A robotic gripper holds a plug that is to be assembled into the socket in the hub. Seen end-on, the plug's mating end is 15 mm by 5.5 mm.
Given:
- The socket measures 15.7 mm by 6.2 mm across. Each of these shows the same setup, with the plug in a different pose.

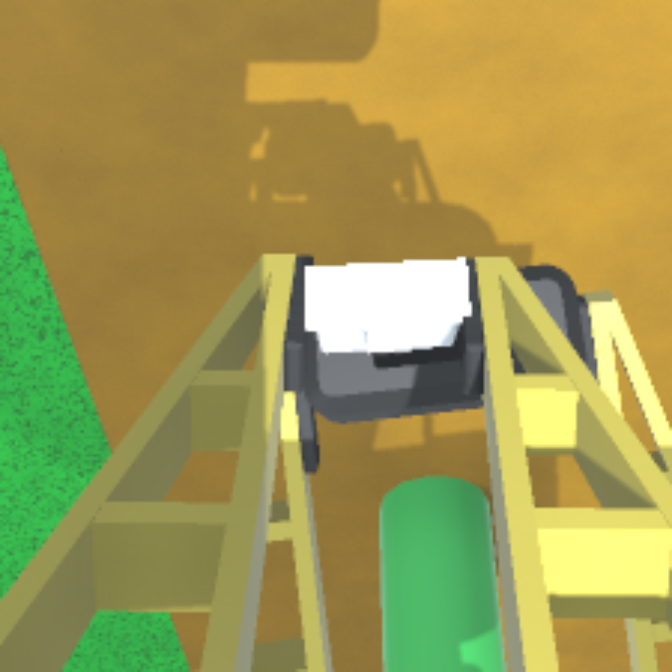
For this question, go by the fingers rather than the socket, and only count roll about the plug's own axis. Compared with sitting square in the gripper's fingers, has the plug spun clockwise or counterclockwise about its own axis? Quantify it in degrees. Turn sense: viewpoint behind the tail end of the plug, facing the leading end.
Counterclockwise, 4°

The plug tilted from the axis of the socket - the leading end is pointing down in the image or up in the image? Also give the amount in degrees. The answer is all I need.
Down, 2°

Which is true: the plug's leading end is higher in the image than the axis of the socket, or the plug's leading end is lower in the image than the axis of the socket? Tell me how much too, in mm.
Lower, 0.4 mm

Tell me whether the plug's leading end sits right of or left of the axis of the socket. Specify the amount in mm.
Left, 5.3 mm

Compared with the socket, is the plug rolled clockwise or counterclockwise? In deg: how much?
Clockwise, 3°

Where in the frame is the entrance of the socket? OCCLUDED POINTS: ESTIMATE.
(434, 336)

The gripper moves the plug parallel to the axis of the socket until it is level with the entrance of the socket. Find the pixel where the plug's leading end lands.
(391, 340)

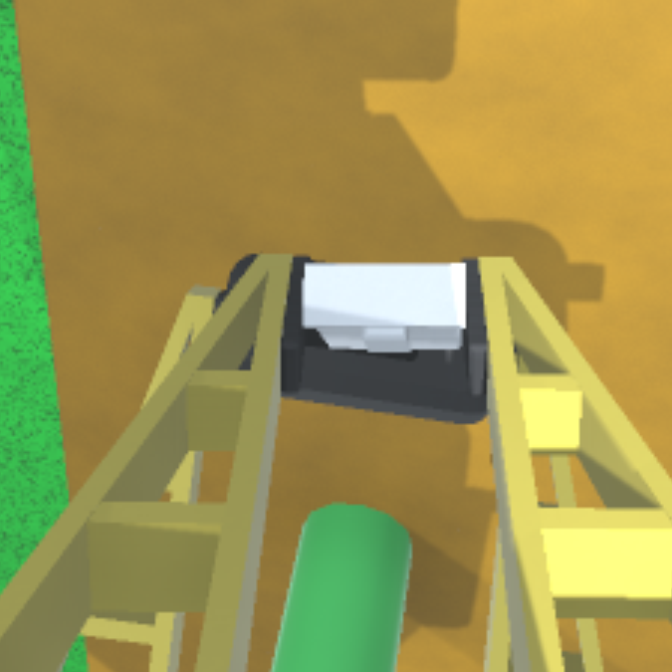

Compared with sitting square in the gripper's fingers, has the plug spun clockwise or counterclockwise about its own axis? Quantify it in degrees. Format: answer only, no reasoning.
0°

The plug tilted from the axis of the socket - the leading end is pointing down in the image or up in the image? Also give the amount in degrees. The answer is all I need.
Up, 1°

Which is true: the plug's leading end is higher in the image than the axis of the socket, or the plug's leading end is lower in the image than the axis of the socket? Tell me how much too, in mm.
Lower, 1.4 mm

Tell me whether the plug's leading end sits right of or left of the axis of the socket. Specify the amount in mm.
Right, 4.6 mm

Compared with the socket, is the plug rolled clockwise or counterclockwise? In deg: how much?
Counterclockwise, 7°

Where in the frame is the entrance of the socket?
(356, 326)

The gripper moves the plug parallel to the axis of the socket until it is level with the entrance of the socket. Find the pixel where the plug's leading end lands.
(394, 338)

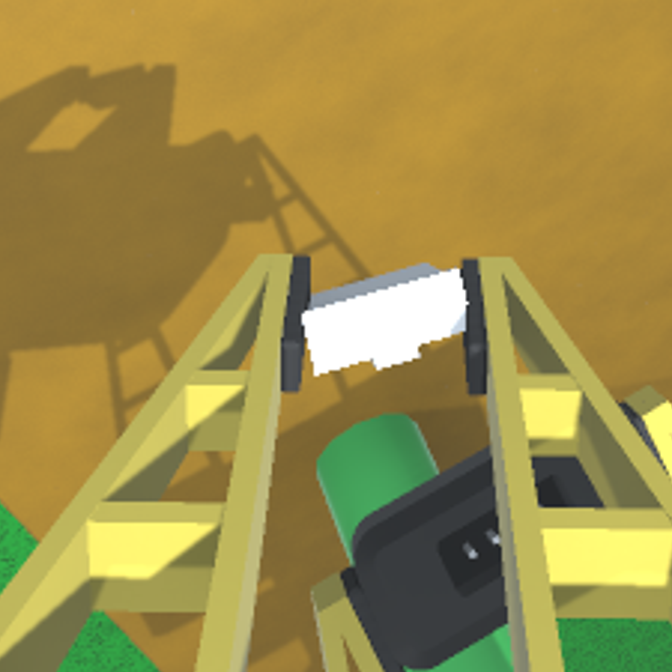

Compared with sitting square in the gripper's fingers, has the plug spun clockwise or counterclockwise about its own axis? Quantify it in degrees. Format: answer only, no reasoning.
Counterclockwise, 16°

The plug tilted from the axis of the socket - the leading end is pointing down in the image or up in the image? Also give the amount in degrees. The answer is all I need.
Up, 8°

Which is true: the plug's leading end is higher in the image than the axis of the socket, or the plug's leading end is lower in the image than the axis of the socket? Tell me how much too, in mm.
Higher, 24.0 mm

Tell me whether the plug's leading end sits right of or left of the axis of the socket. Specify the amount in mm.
Left, 15.3 mm

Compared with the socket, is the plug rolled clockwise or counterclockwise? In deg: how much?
Clockwise, 12°

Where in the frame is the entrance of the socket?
(510, 534)

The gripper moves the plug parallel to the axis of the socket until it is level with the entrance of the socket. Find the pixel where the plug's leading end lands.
(371, 303)

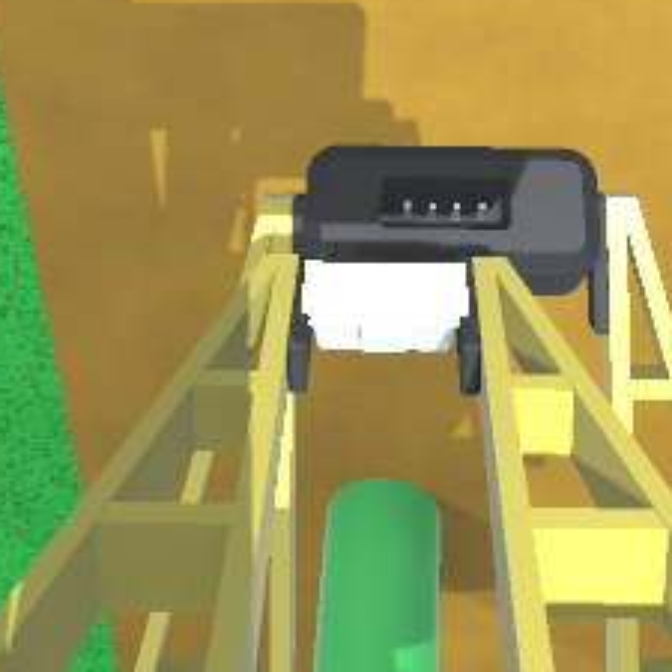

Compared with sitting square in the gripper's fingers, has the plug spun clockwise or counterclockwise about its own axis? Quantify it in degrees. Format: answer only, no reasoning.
0°

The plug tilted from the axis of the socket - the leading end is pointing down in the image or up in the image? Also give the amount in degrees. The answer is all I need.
0°

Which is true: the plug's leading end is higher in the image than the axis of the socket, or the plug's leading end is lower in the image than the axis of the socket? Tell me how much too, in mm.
Lower, 13.9 mm

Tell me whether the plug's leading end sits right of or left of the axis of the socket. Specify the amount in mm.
Left, 7.2 mm

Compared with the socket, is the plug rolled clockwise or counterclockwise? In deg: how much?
0°

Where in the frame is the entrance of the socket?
(445, 202)

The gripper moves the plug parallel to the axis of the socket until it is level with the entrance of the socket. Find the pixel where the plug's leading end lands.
(384, 324)

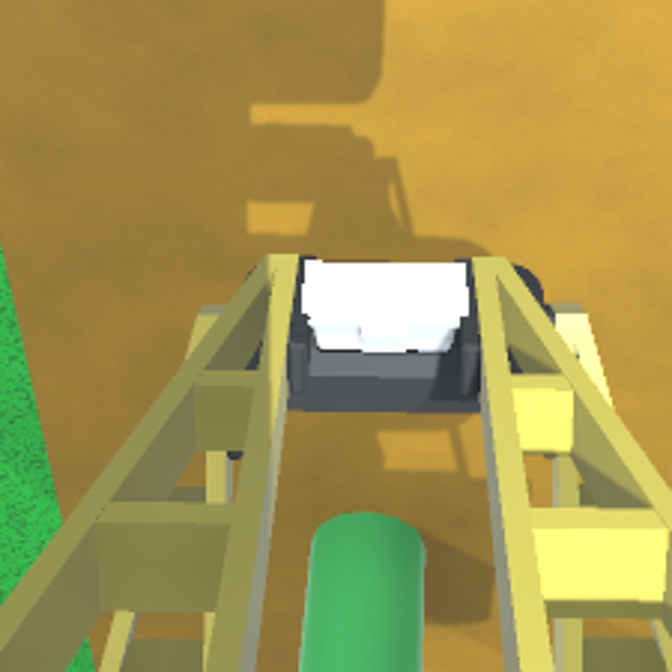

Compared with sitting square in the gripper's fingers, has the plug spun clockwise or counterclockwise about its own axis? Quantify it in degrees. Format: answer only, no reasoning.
0°

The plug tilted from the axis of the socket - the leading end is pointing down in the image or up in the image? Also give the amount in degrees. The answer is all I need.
0°

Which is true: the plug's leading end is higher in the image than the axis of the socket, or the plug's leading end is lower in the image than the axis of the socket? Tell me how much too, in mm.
0.0 mm

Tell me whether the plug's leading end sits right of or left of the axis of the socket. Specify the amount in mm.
0.0 mm

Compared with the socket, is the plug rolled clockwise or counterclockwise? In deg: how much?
0°

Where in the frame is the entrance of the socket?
(384, 324)

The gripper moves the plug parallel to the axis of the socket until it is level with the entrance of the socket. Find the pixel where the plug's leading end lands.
(384, 324)
